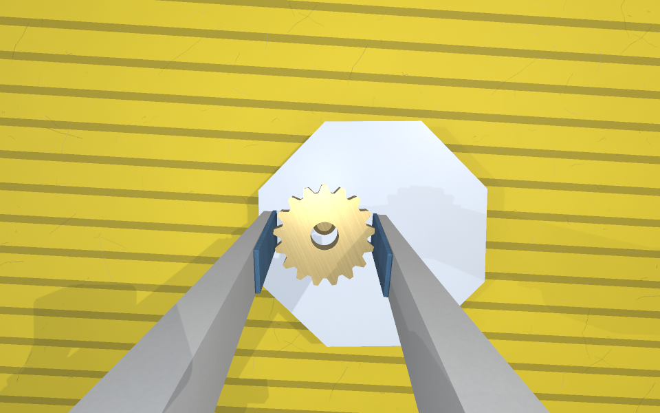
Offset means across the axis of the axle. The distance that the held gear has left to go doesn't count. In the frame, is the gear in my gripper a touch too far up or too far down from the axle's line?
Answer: down
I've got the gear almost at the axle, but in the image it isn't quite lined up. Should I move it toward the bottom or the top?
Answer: top
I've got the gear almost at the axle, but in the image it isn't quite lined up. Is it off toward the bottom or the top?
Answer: bottom
